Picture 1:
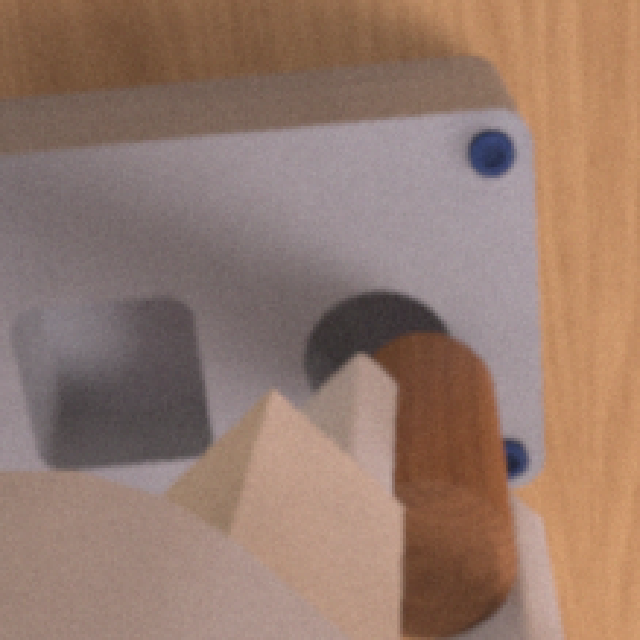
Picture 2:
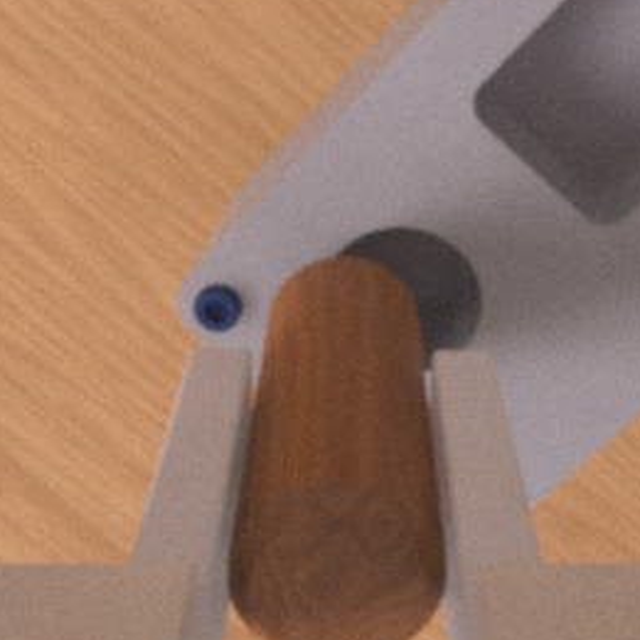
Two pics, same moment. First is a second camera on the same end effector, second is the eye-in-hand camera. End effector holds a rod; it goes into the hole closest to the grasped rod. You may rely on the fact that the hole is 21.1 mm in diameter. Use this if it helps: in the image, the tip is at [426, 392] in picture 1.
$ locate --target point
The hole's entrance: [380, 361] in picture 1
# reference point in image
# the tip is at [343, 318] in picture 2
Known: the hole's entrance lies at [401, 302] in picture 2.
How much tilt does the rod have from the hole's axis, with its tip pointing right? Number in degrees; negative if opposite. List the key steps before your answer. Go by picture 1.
Tip at [426, 392]
30 mm back along its center line: [426, 487]
If it were straight, that would be at [442, 504]
The difference has a component of 14.2 px left
At about 8.52 px/mm, that's 14.2 / 8.52 = 1.7 mm
Its tail end leans asin(1.7 / 30) = 3° that way, so its tip points right
=> 3
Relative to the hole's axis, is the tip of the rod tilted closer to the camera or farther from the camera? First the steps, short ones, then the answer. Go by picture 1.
If it were straight, the rod would be seen about 26° from end-on
It's seen about 22° from end-on
Its tail end leans 26 - 22 = 4° closer to the camera, so its tip points farther from the camera
=> Farther
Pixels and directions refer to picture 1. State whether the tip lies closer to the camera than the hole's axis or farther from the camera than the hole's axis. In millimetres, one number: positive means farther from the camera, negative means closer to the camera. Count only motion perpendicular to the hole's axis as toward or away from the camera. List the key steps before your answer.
Picture 1: tip at [426, 392], hole at [380, 361]
Picture 2: tip at [343, 318], hole at [401, 302]
Let g be the gap along the axis, d the offset away from picture 1's camera, and s the offset to the right in picture 1
s ≈ 5.9 mm
In picture 1 it looks 4.7 mm out along the axis: 0.42 g + 0.91 d - 0.04 s = 4.7
In picture 2 it looks 2.9 mm out along the axis: 0.44 g - 0.51 d + 0.74 s = 2.9
Solving: g = 1.9 mm, d = 4.5 mm
=> 4.5
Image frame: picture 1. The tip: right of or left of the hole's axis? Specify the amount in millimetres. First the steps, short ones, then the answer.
Tip at [426, 392], hole at [380, 361]
Gap along the axis ≈ 2.1 mm
Pushed straight in, it lands at [425, 386]
Its miss has a component of 42.0 px right
Scale that way ≈ 7.17 px/mm
Offset = 42.0 / 7.17 = 5.9 mm
=> 5.9 mm right
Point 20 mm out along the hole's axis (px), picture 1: [385, 428]
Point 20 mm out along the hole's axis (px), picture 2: [390, 381]
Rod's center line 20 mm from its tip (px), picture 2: [341, 402]
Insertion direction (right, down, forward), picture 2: [0.05, -0.28, 0.96]
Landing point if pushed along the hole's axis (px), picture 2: [345, 311]
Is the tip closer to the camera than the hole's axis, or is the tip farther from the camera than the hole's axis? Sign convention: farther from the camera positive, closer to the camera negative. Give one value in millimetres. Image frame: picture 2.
2.6
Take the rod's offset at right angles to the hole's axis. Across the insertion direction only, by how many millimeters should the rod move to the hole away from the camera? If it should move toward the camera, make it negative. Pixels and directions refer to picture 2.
-2.6 mm
